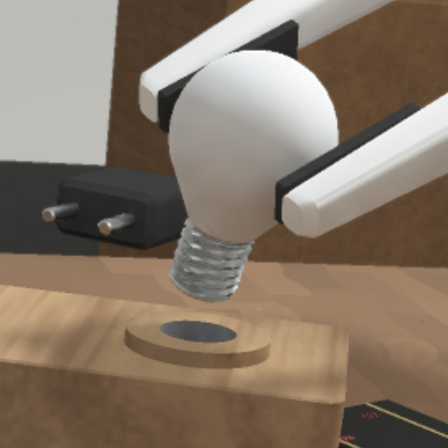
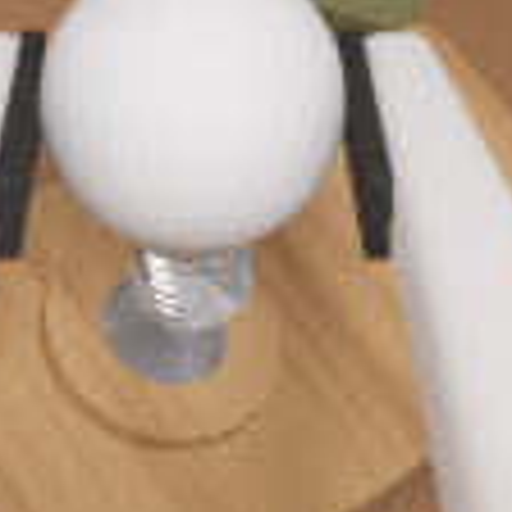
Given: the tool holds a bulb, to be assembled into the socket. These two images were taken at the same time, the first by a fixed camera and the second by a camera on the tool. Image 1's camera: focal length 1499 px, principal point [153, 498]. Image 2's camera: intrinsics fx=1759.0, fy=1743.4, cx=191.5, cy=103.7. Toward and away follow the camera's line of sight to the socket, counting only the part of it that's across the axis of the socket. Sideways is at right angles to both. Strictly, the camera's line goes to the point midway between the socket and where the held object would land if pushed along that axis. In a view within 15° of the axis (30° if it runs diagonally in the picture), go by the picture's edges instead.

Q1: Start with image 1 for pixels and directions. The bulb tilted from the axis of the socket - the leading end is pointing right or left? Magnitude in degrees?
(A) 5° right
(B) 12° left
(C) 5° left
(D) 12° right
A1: B
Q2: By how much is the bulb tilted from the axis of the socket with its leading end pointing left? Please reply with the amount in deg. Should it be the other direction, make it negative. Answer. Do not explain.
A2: 12
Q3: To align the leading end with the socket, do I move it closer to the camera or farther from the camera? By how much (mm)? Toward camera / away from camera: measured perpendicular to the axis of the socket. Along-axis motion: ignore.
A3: farther, 0.3 mm
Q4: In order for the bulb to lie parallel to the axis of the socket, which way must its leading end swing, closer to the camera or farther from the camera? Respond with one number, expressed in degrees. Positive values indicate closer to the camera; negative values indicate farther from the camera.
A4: 15
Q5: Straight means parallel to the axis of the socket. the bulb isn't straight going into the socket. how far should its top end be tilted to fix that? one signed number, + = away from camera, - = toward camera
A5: +15°
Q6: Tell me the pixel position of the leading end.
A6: [201, 284]
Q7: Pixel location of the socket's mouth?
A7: [198, 331]
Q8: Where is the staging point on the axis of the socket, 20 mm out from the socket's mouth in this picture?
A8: [210, 214]
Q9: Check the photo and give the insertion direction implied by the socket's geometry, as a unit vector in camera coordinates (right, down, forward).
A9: [-0.09, 0.92, 0.37]
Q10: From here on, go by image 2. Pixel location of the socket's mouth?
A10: [164, 328]
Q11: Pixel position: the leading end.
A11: [192, 283]
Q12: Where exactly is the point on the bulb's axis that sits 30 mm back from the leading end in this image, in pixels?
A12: [192, 82]
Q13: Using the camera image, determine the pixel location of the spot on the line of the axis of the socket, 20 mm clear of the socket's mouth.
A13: [232, 223]
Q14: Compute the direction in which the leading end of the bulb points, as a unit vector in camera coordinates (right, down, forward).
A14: [0.00, 0.66, 0.75]
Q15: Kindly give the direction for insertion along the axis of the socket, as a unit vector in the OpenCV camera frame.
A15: [-0.33, 0.59, 0.74]
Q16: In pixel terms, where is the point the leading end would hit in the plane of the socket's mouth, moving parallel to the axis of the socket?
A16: [165, 324]
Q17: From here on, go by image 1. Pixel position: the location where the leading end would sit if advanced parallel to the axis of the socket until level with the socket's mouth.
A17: [196, 331]
